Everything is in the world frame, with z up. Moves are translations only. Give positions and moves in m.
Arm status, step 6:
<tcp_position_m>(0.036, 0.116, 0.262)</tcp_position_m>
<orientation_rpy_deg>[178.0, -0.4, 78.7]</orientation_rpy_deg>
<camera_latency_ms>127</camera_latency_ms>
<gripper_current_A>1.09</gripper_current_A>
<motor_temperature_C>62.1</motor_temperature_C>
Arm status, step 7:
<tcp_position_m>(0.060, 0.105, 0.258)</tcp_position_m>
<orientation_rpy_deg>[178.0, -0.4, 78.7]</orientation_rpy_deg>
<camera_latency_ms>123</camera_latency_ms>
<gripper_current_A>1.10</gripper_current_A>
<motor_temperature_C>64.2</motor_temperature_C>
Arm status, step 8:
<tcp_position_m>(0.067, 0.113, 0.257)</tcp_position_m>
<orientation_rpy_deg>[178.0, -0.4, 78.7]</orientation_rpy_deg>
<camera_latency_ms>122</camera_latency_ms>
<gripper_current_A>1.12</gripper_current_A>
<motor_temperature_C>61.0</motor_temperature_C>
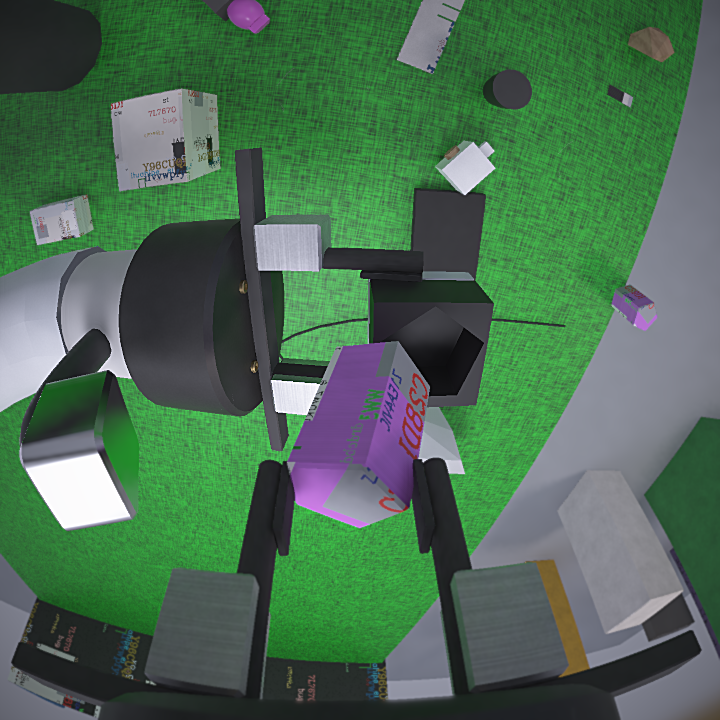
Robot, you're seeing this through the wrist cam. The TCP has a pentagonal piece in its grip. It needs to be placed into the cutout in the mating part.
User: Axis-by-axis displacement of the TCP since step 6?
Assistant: (0.031, -0.003, -0.005)
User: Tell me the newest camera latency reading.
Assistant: 122 ms
